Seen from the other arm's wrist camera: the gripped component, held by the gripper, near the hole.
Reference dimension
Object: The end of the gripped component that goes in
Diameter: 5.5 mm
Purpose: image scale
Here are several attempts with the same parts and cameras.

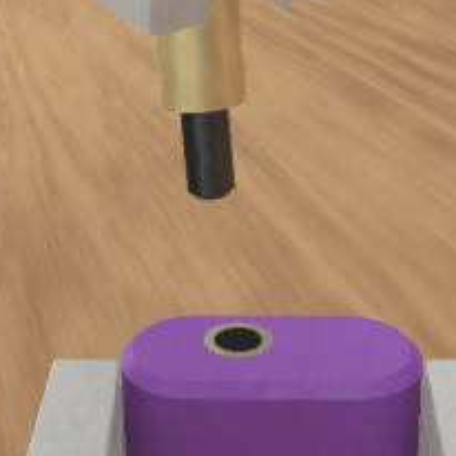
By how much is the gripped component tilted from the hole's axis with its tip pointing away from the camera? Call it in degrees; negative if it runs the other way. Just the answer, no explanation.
-5

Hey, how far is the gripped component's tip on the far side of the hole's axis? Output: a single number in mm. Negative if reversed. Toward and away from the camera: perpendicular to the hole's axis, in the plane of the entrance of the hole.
3.8

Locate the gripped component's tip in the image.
(211, 194)

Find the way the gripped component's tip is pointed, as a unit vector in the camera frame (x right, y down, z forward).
[0.10, 0.94, 0.33]

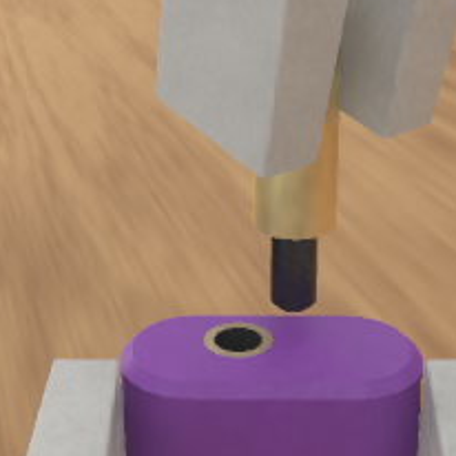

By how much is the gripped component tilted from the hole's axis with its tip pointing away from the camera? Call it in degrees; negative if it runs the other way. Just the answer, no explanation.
0

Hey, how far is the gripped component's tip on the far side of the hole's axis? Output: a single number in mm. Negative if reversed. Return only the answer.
5.6

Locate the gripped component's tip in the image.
(293, 304)

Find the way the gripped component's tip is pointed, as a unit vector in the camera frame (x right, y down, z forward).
[0.03, 0.91, 0.41]

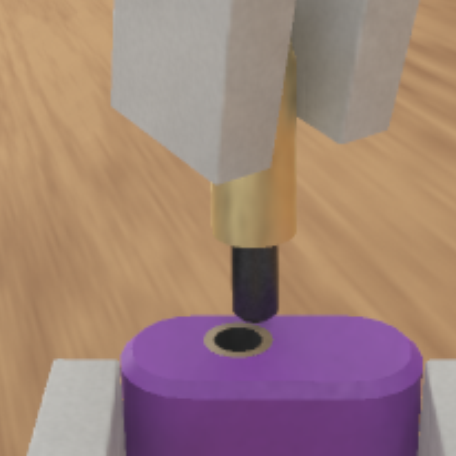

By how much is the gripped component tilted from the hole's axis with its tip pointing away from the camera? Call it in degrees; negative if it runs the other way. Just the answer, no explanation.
-1

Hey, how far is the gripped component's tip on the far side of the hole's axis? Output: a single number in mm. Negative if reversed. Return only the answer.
3.3

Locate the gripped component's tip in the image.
(255, 315)

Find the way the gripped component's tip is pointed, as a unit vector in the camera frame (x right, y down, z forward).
[0.05, 0.92, 0.39]

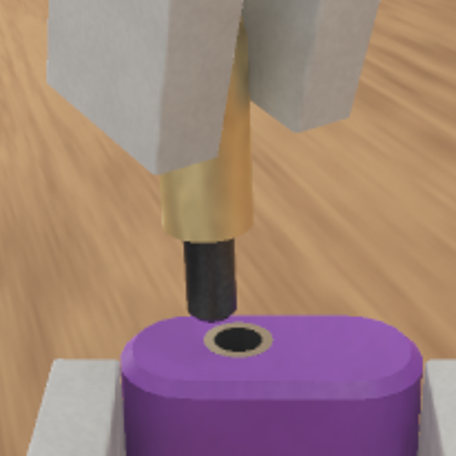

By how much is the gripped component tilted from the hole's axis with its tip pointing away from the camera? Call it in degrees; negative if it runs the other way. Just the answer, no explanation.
0

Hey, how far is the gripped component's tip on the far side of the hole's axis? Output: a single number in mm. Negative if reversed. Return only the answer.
-7.5

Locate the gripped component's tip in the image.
(212, 314)

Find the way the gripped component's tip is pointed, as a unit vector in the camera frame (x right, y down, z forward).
[0.06, 0.91, 0.41]

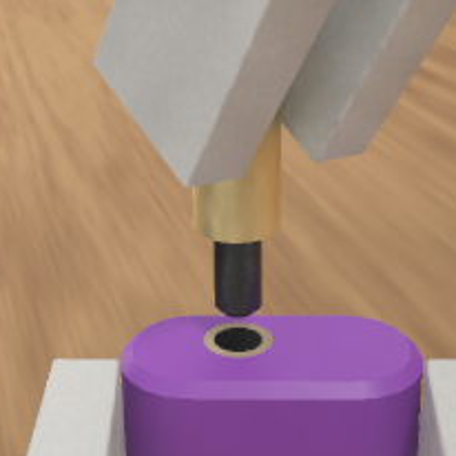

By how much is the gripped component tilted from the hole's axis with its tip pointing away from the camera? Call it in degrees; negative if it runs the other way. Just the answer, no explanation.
1

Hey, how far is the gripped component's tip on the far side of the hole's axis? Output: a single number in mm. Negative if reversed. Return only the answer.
0.0

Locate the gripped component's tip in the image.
(238, 309)

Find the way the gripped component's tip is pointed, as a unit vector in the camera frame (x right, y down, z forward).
[0.04, 0.90, 0.42]

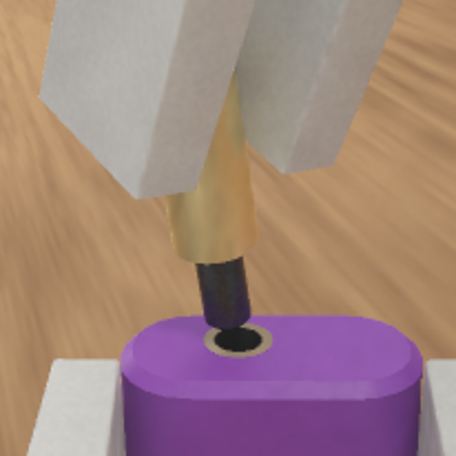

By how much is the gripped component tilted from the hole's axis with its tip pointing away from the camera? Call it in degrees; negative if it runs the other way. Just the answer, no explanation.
5

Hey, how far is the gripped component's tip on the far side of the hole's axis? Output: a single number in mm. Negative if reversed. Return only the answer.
-0.3

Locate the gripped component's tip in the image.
(229, 321)

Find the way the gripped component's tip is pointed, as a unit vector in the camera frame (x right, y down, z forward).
[0.16, 0.86, 0.48]
